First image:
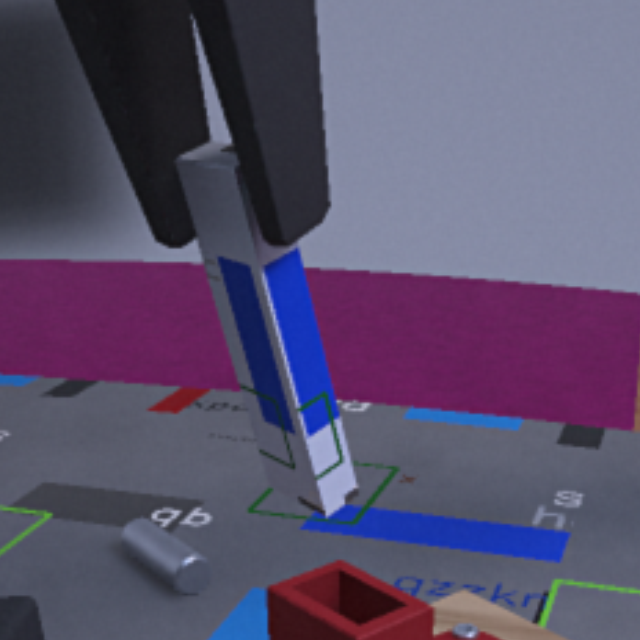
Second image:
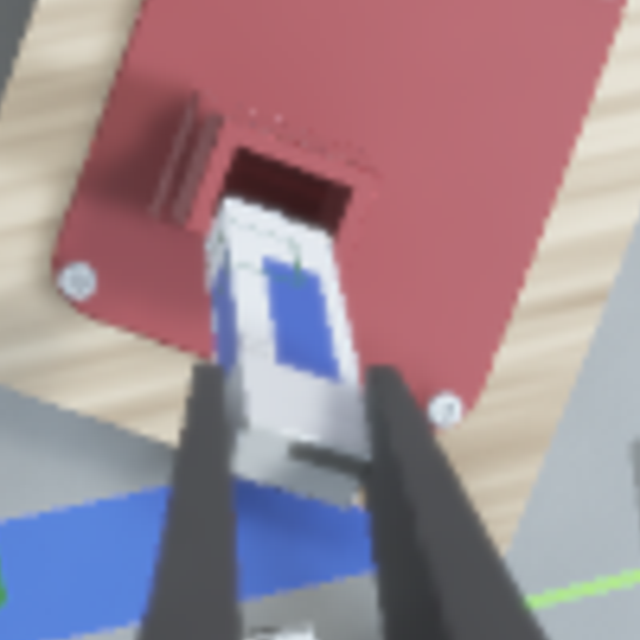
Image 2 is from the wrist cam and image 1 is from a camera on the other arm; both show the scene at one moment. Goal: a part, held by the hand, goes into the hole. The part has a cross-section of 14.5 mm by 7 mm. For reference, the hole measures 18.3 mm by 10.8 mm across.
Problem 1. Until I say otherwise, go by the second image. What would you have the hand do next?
Tilt the part's rear end 3° right and 18° toward the top of the picture, pivoting on its tip. Shift the part 5 mm right and 3 mm toward the top of the picture. Then push it straight in.

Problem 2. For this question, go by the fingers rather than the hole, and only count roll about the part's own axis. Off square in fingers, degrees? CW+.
+19°
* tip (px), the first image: (314, 492)
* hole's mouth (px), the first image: (348, 595)
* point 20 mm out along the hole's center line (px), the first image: (347, 486)
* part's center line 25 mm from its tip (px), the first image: (278, 361)
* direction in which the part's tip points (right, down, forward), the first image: [0.16, 0.74, 0.65]
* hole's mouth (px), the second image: (282, 201)
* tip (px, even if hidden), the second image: (266, 235)
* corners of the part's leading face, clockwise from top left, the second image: (226, 199), (321, 231), (304, 270), (210, 239)
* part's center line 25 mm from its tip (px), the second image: (278, 320)
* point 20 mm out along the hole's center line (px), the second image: (302, 216)
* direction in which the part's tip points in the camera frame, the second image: [0.00, -0.46, 0.89]
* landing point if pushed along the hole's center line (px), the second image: (250, 220)
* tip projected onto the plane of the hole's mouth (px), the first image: (316, 595)
